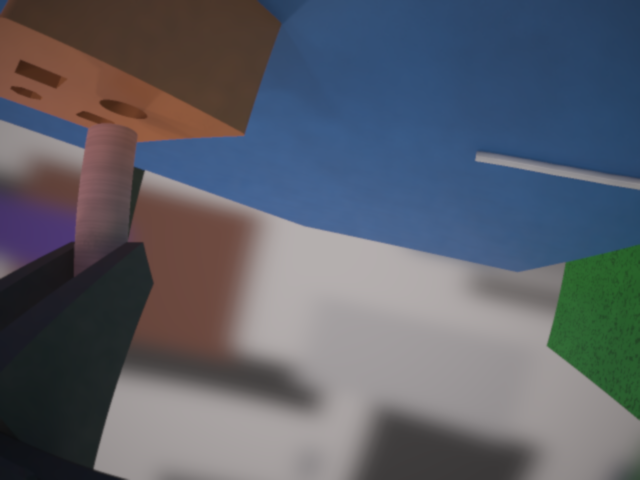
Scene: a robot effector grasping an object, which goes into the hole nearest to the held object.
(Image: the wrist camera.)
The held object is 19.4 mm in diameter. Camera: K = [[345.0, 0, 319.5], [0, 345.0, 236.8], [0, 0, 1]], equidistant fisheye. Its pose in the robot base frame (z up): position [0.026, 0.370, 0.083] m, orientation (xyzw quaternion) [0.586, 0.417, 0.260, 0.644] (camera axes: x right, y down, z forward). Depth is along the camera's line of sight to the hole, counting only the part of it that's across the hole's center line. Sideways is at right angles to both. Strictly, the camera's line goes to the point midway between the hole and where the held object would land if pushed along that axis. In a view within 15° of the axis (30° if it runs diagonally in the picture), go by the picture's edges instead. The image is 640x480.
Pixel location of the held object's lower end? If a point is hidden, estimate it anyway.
(112, 133)
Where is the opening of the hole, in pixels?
(123, 109)
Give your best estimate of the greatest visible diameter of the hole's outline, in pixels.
50 px
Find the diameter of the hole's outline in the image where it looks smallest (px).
13 px
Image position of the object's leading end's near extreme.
(115, 124)
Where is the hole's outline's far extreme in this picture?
(121, 115)
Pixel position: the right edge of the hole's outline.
(147, 117)
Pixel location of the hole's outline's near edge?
(125, 103)
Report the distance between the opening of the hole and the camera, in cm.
14.0 cm
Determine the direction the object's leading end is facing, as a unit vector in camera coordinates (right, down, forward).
[0.00, -1.00, 0.09]
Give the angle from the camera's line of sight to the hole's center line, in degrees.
76 degrees
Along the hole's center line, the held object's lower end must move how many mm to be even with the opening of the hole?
10.6 mm
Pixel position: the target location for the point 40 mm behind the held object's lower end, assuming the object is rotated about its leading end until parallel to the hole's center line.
(85, 241)
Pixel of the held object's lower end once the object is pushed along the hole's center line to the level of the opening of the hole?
(122, 106)
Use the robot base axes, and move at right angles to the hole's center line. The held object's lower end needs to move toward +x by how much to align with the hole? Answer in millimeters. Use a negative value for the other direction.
2.0
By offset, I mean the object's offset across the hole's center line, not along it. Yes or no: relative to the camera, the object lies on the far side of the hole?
No
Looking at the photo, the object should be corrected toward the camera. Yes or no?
No
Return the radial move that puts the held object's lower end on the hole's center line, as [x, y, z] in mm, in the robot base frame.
[2.0, -3.2, 0.0]
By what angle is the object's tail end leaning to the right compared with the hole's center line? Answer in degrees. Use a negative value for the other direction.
9
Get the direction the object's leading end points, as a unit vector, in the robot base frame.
[-0.08, -0.22, -0.97]
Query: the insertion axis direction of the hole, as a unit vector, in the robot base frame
[0.00, 0.00, -1.00]
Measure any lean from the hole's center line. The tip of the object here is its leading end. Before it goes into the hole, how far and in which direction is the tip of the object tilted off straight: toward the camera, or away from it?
11° away from the camera
